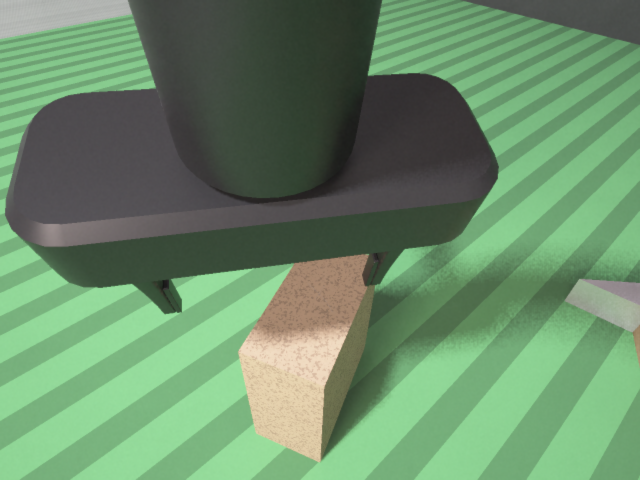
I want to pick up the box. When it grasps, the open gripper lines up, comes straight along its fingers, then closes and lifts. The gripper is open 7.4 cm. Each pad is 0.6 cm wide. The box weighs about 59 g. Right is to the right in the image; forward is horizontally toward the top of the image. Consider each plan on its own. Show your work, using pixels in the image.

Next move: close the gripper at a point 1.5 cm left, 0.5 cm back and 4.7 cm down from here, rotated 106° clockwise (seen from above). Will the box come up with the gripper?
Open fingertips: (229, 443) and (264, 301)
Their height above the table: 5.4 cm
Way in: clear.
The fingers overlap it by 0.7 cm from their tips.
They meet a corner or a slope.
That's too steep for friction to hold.
Answer: No

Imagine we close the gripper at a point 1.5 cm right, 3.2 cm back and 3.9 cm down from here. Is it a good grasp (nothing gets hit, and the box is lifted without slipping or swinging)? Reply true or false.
Open fingertips: (220, 428) and (394, 396)
Their height above the table: 6.2 cm
Way in: clear.
The fingers overlap it by 1.0 cm from their tips.
They meet a corner or a slope.
That's too steep for friction to hold.
Answer: false

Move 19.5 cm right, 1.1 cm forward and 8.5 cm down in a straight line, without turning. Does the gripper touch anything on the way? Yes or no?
Path of the gripper's tip: (275, 293) to (625, 376)
Height above the table: 10.1 cm to 1.6 cm
After 4.3 cm, a finger hits the box at (284, 333).
Answer: Yes

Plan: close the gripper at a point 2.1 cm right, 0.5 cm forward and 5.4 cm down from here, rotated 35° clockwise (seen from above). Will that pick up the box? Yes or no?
Open fingertips: (260, 328) and (394, 381)
Their height above the table: 4.7 cm
Way in: clear.
The fingers overlap it by 3.9 cm from their tips.
Width at the pads: 3.8 cm
Once gripped, the pads press on it head-on.
Weight: about 59 g
Center of mass: (315, 349)
The pads can hold that.
Answer: Yes

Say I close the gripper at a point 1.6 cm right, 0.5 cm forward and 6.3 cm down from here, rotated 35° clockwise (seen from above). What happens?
Open fingertips: (251, 338) and (380, 390)
Their height above the table: 3.7 cm
Way in: clear.
The fingers overlap it by 4.8 cm from their tips.
Width at the pads: 3.7 cm
Once gripped, the pads press on it head-on.
Weight: about 59 g
Center of mass: (315, 349)
The pads can hold that.
Answer: It's held firmly, and lifts cleanly.

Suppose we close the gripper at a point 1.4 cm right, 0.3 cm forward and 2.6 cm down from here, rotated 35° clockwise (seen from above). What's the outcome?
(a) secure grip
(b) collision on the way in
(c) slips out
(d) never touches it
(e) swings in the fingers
Open fingertips: (239, 298) and (387, 354)
Their height above the table: 7.5 cm
Way in: clear.
The fingers overlap it by 0.9 cm from their tips.
Width at the pads: 3.7 cm
Once gripped, the pads press on it head-on.
Weight: about 59 g
Center of mass: (315, 349)
The pads can hold that.
Answer: a
